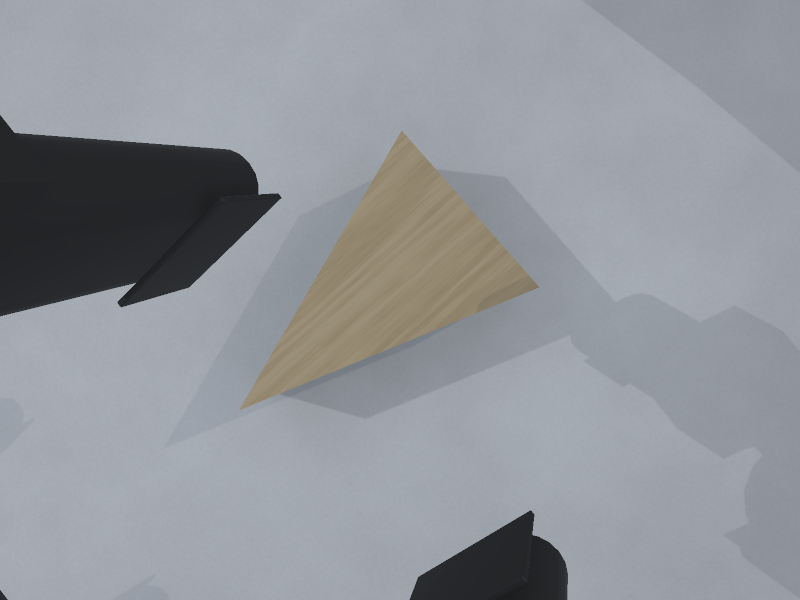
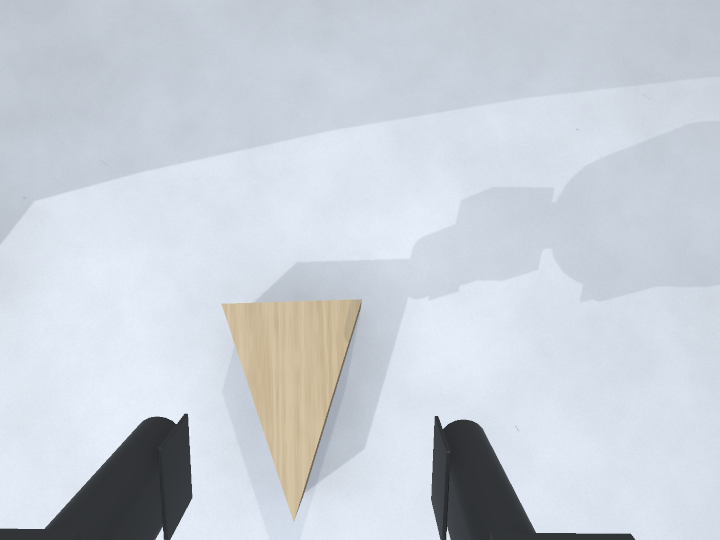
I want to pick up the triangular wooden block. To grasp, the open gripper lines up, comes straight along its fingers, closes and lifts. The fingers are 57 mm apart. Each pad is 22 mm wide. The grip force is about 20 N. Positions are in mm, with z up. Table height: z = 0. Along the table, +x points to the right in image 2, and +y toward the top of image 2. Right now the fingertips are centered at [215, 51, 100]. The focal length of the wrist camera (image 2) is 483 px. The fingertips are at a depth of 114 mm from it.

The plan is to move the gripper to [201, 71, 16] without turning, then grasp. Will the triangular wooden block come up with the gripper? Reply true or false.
true

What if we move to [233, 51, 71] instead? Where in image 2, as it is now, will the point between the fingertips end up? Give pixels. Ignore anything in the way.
[381, 436]

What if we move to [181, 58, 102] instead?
[168, 426]
